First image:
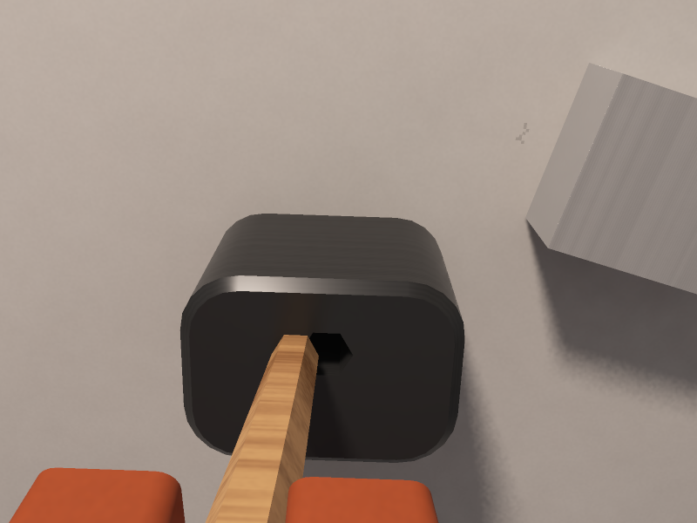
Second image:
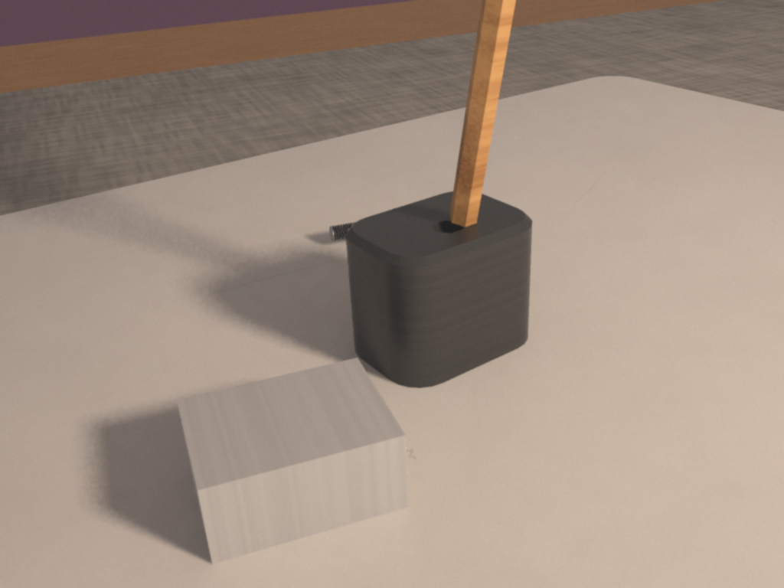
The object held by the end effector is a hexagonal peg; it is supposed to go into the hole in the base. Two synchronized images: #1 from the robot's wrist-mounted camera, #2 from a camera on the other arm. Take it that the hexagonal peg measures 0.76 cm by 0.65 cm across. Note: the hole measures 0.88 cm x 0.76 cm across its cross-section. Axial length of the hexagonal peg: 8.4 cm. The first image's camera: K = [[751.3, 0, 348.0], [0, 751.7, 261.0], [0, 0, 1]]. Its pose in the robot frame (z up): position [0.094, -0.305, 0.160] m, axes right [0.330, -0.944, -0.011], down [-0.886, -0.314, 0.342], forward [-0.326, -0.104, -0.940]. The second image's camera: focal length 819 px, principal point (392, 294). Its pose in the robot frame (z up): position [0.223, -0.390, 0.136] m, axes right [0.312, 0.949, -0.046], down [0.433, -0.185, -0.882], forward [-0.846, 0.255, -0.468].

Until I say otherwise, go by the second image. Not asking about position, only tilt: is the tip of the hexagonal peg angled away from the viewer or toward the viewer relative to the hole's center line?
Away
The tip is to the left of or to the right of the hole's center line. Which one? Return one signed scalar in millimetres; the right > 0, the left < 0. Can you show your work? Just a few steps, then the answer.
Tip at (463, 218), hole at (448, 226)
Gap along the axis ≈ 0.9 mm
Pushed straight in, it lands at (463, 221)
Its miss has a component of 15.0 px to the right
Scale that way ≈ 3.85 px/mm
Offset = 15.0 / 3.85 = 3.9 mm
Answer: +3.9
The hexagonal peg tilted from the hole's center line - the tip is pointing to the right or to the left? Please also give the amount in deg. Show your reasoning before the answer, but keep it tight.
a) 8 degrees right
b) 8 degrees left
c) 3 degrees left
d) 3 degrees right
Tip at (463, 218)
50 mm back along its center line: (493, 32)
If it were straight, that would be at (461, 20)
The difference has a component of 30.5 px to the right
At about 4.41 px/mm, that's 30.5 / 4.41 = 6.9 mm
Its tail end leans asin(6.9 / 50) = 8° that way, so its tip points to the left
Answer: b
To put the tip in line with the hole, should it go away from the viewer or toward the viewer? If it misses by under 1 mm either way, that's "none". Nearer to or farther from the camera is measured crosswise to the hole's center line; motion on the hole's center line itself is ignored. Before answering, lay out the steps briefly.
The second image: tip at (463, 218), hole at (448, 226)
The first image: tip at (295, 355), hole at (326, 354)
Let g be the gap along the axis, d the offset away from the second image's camera, and s the offset to the right in the second image
s ≈ 3.9 mm
In the second image it looks 2.0 mm out along the axis: 0.92 g + 0.4 d = 2.0
In the first image it looks -4.9 mm across the axis (right is positive): -0.59 d - 0.81 s = -4.9
Solving: g = 0.9 mm, d = 3.0 mm
Answer: Toward
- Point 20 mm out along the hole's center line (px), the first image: (320, 421)
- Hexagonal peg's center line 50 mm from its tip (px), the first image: (261, 481)
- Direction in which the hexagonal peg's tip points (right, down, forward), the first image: [-0.01, -0.12, 0.99]
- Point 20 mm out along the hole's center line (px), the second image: (446, 152)
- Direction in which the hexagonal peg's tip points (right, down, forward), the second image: [-0.08, 0.77, 0.63]
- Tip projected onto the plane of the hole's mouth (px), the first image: (295, 352)
